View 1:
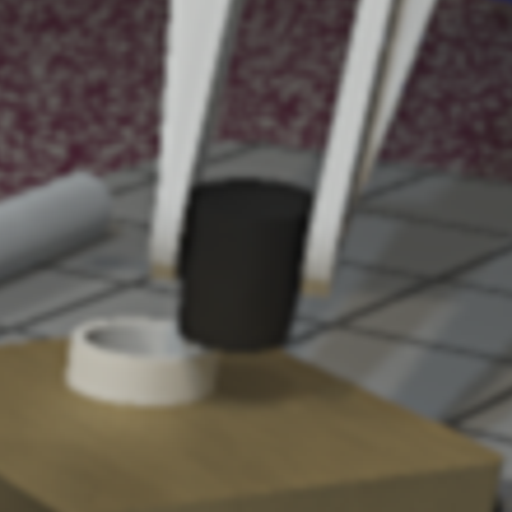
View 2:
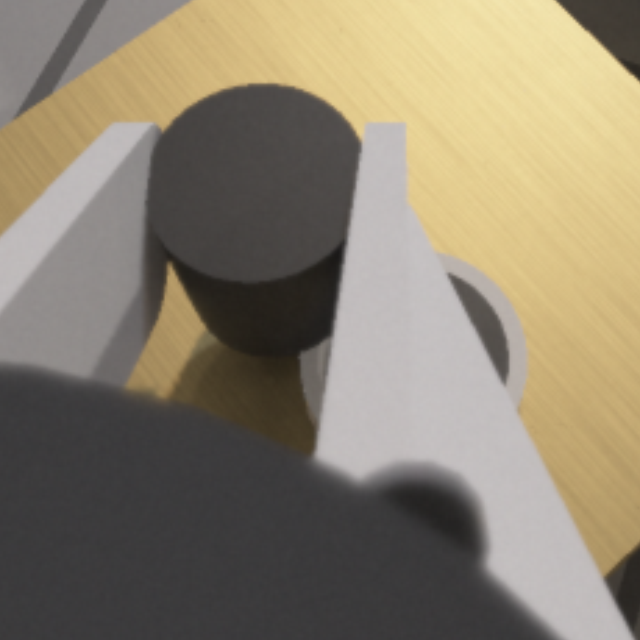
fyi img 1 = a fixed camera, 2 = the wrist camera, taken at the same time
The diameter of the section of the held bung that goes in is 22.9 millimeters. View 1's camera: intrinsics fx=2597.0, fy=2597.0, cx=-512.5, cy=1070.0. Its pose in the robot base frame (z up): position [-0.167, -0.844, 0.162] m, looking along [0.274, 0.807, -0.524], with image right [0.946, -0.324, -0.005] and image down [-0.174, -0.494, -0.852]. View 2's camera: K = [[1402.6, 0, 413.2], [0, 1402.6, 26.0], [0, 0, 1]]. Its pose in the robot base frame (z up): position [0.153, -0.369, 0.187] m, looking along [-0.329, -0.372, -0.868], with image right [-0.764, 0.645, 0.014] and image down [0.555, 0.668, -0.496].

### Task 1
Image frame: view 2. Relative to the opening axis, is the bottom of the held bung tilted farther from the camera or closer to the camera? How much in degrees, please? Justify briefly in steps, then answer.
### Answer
If it were straight, the held bung would be seen about 20° from end-on
It's seen about 25° from end-on
Its tail end leans 25 - 20 = 5° farther from the camera, so its bottom points closer to the camera
So: closer, 5 deg

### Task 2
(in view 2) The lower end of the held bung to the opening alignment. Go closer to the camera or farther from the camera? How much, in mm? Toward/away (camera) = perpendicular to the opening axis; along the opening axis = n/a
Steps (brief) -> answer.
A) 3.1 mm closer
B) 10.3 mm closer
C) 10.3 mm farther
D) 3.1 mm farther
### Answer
View 2: bottom at (275, 276), opening at (413, 356)
View 1: bottom at (232, 333), opening at (145, 339)
Let g be the gap along the axis, d the offset away from view 2's camera, and s the offset to the right in view 2
s ≈ -16.0 mm
In view 2 it looks 8.8 mm out along the axis: 0.28 g + 0.95 d + 0.15 s = 8.8
In view 1 it looks 2.0 mm out along the axis: 0.96 g - 0.27 d = 2.0
Solving: g = 5.0 mm, d = 10.3 mm
So: B
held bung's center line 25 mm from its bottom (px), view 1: (253, 201)
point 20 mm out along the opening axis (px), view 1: (159, 234)
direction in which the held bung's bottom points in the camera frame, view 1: [0.02, 0.81, 0.59]
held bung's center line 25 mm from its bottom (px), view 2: (256, 180)
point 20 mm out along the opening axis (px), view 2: (416, 304)
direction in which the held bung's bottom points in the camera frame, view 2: [0.00, 0.56, 0.83]
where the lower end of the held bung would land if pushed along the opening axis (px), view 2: (278, 290)
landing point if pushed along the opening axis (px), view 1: (229, 360)

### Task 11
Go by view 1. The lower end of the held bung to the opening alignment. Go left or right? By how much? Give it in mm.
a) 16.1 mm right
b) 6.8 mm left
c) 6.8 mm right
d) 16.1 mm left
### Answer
d

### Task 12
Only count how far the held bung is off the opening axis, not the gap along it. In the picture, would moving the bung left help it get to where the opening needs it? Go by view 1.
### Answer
Yes
